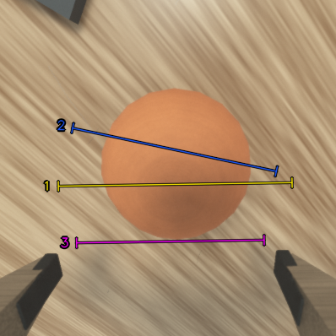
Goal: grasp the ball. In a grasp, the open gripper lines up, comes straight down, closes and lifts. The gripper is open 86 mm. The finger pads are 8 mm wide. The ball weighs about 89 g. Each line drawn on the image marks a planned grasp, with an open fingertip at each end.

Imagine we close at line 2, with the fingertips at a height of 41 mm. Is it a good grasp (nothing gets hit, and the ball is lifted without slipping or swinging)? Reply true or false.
true
